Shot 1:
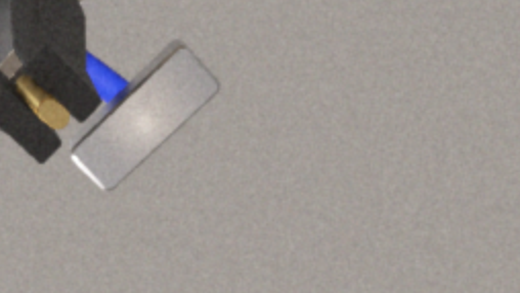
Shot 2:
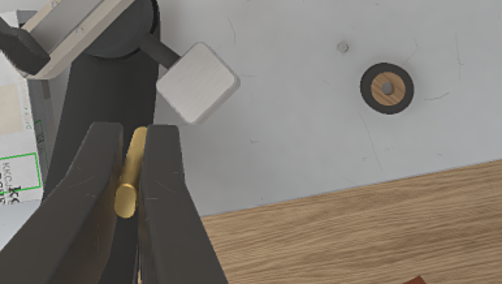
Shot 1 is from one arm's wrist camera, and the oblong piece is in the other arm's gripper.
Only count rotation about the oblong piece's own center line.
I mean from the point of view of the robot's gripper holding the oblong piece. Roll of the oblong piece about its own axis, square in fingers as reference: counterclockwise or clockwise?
Clockwise
